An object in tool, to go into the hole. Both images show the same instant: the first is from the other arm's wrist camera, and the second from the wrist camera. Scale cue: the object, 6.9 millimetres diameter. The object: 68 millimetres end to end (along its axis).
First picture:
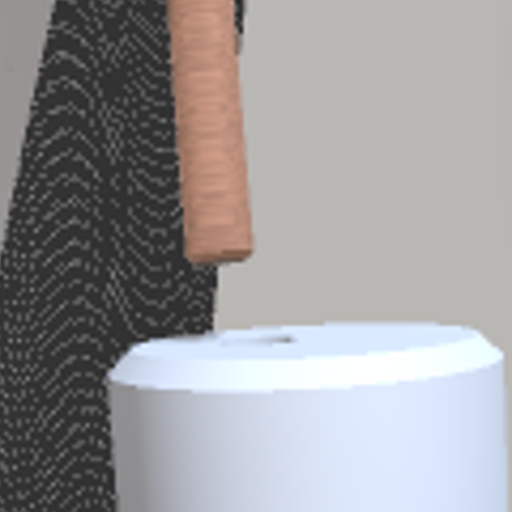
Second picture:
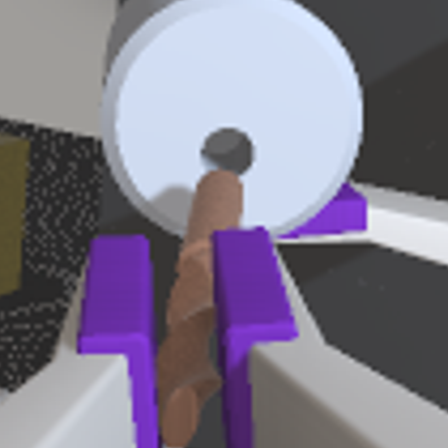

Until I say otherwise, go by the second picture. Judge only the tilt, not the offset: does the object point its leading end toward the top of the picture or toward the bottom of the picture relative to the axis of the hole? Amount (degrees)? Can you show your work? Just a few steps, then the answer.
Leading end at [219, 191]
50 mm back along its center line: [194, 338]
If it were straight, that would be at [258, 315]
The difference has a component of 22.6 px toward the bottom of the picture
At about 9.01 px/mm, that's 22.6 / 9.01 = 2.5 mm
Its tail end leans asin(2.5 / 50) = 3° that way, so its leading end points toward the top of the picture
Answer: up, 3 degrees
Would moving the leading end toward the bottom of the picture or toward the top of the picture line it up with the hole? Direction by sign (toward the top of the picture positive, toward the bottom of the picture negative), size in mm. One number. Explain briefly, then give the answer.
Leading end at [219, 191], hole at [227, 153]
Gap along the axis ≈ 8.1 mm
Pushed straight in, it lands at [215, 177]
Its miss has a component of 23.2 px toward the bottom of the picture
Scale that way ≈ 6.59 px/mm
Offset = 23.2 / 6.59 = 3.5 mm
Answer: 3.5
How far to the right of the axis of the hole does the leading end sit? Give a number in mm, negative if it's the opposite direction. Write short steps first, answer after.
Leading end at [219, 191], hole at [227, 153]
Gap along the axis ≈ 8.1 mm
Pushed straight in, it lands at [215, 177]
Its miss has a component of 12.3 px to the left
Scale that way ≈ 6.8 px/mm
Offset = 12.3 / 6.8 = 1.8 mm
Answer: -1.8
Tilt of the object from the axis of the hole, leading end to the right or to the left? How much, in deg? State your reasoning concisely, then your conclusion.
Leading end at [219, 191]
50 mm back along its center line: [194, 338]
If it were straight, that would be at [258, 315]
The difference has a component of 63.5 px to the left
At about 9.8 px/mm, that's 63.5 / 9.8 = 6.5 mm
Its tail end leans asin(6.5 / 50) = 7° that way, so its leading end points to the right
Answer: right, 7 degrees
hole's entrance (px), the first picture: [258, 341]
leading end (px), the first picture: [221, 261]
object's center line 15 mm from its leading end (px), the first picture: [209, 117]
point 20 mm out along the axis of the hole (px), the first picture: [248, 141]
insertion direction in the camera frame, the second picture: [-0.08, -0.04, 1.00]
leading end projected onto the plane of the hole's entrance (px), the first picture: [225, 340]
